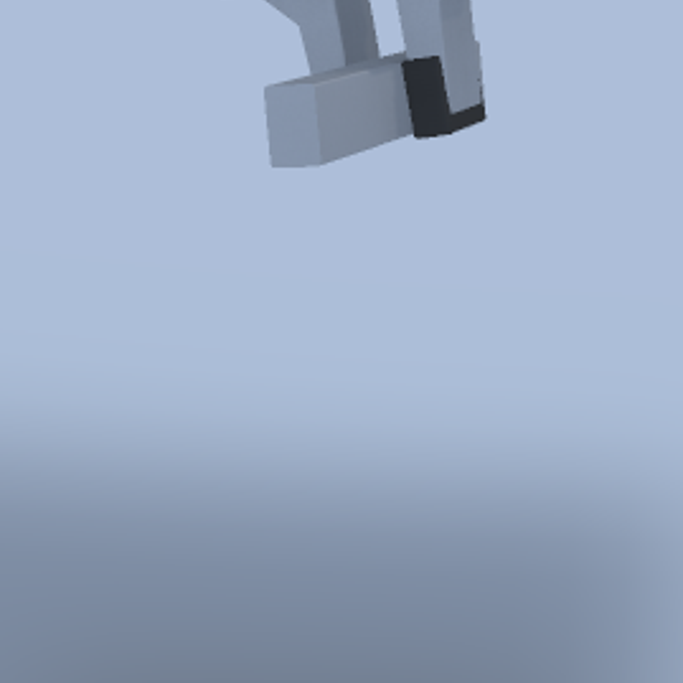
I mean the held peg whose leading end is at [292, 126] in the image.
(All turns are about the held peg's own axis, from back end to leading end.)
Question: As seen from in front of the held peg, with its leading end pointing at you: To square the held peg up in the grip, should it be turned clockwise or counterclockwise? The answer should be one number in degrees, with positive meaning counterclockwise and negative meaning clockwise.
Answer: 5
